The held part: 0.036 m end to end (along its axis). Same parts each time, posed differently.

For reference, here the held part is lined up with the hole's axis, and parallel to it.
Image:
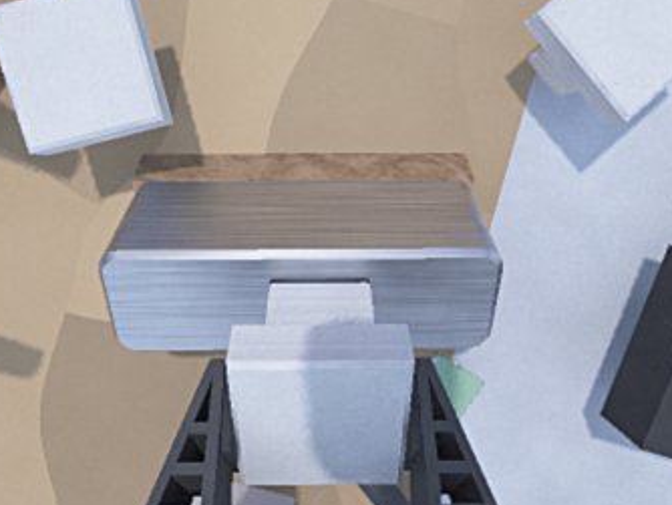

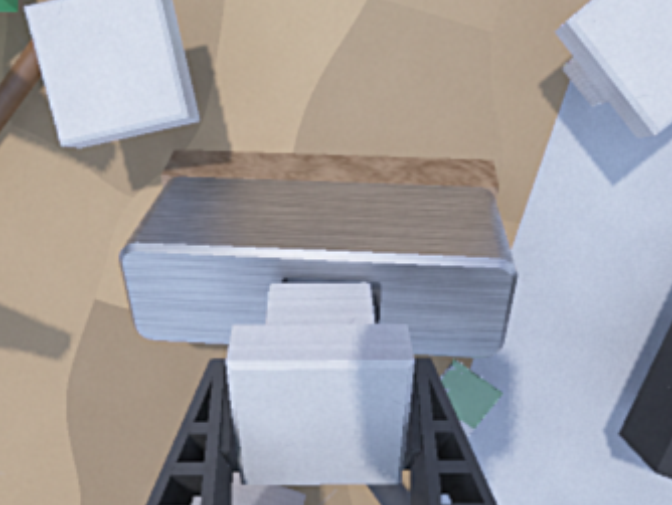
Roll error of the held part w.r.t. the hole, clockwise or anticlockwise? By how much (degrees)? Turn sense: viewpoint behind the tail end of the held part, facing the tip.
0 degrees
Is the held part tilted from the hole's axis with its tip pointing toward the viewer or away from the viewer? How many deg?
1 degree away
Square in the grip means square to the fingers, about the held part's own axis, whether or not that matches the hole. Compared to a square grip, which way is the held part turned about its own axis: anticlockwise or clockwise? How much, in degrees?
0 degrees
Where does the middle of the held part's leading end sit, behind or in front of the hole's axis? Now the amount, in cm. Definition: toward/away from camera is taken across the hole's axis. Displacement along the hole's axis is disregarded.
0.1 cm in front
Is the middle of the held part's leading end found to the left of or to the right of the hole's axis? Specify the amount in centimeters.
0.2 cm left
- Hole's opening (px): (331, 305)

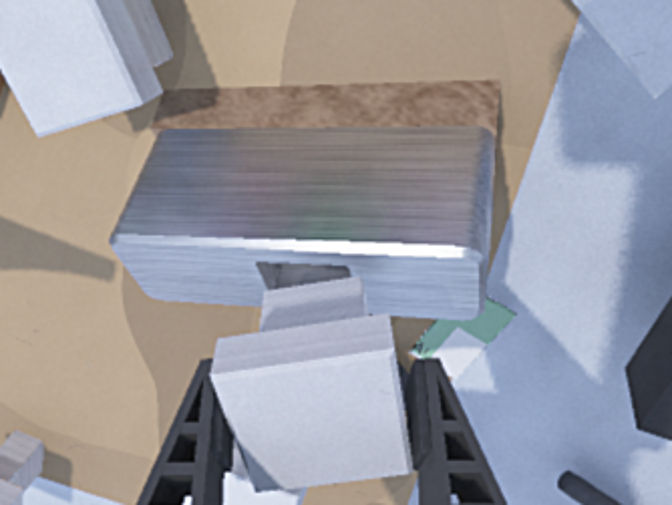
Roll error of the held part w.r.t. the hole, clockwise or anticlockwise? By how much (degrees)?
1 degree anticlockwise
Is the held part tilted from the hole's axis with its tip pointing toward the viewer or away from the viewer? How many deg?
25 degrees away
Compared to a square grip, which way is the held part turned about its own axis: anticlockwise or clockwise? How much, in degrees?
10 degrees anticlockwise
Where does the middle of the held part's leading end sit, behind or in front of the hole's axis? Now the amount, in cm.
0.3 cm in front
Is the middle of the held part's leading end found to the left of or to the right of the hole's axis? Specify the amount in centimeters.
0.4 cm right
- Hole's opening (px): (307, 281)

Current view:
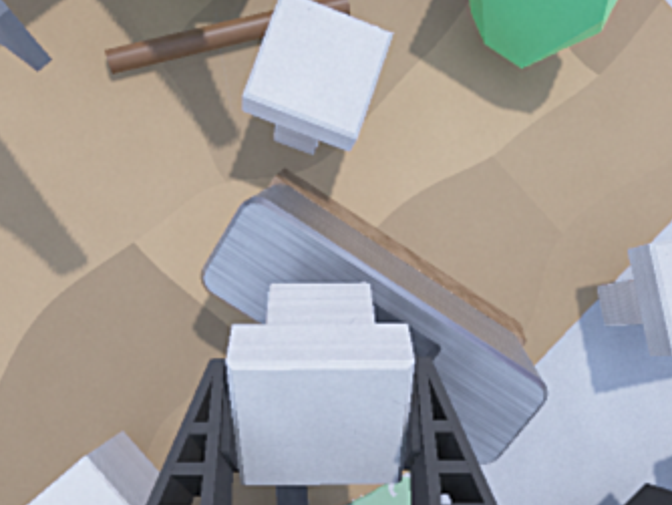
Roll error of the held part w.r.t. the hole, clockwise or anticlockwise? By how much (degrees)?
32 degrees anticlockwise
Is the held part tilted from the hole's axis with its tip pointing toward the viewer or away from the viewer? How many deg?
19 degrees toward
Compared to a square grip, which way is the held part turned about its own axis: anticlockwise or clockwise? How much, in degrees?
0 degrees
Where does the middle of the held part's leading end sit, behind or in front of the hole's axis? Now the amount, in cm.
1.0 cm in front
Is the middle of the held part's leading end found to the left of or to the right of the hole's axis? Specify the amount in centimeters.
1.7 cm left
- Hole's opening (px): (389, 345)

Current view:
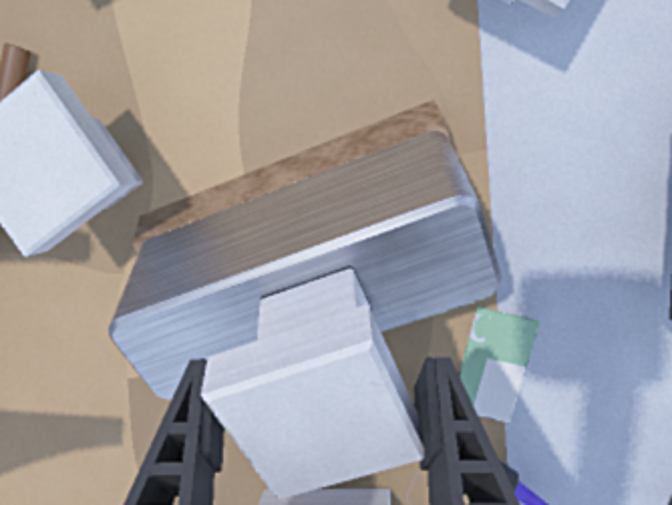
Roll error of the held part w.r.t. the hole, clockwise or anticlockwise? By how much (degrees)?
0 degrees
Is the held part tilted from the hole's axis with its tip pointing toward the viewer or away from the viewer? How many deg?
0 degrees
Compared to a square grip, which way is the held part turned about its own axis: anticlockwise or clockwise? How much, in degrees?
22 degrees anticlockwise
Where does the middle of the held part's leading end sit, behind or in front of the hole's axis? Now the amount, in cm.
0.0 cm
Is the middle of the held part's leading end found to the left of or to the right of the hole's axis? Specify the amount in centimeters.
0.0 cm
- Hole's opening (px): (316, 304)

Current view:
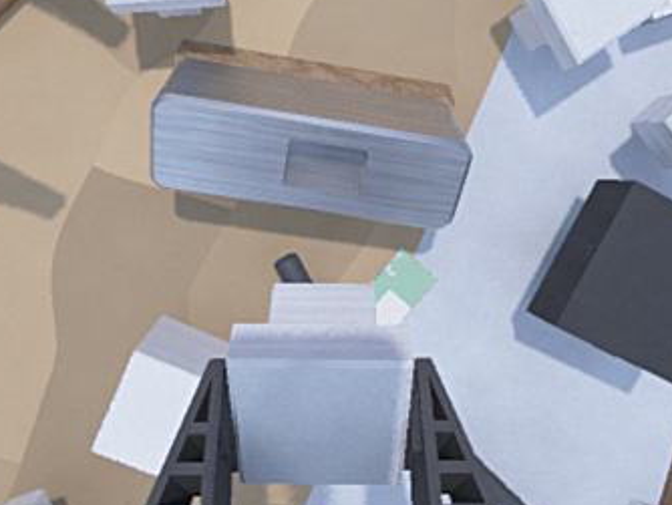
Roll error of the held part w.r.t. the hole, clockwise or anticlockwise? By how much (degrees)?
10 degrees anticlockwise
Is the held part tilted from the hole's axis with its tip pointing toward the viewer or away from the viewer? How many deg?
0 degrees
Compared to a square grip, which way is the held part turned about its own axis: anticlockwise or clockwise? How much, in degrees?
0 degrees
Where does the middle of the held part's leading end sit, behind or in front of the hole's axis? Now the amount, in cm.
1.1 cm behind
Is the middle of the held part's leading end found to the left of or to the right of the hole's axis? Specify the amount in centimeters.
0.1 cm left
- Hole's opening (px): (325, 168)

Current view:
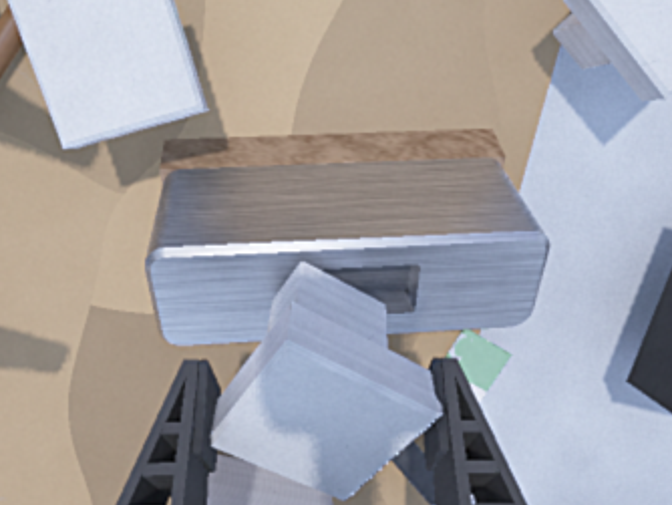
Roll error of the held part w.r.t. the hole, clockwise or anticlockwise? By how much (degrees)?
31 degrees clockwise
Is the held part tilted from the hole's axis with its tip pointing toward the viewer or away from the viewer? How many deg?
2 degrees away
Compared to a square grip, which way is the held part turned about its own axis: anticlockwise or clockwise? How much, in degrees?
32 degrees clockwise
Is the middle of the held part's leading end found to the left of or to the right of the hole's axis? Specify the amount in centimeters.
0.9 cm left
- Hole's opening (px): (369, 291)

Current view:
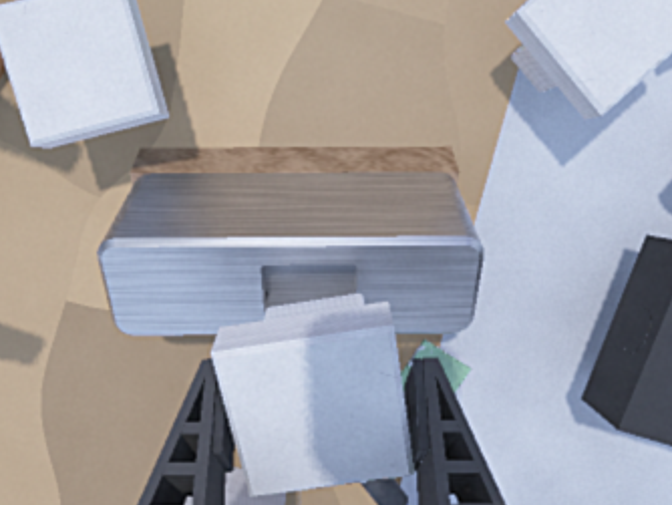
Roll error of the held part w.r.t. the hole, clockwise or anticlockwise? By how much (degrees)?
9 degrees anticlockwise
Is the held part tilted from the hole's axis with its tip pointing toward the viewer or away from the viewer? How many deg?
12 degrees away
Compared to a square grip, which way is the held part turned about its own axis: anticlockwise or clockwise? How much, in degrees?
9 degrees anticlockwise
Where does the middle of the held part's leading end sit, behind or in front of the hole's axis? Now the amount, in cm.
0.4 cm behind
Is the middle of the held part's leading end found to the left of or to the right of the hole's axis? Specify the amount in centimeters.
0.2 cm right
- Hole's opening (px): (309, 290)
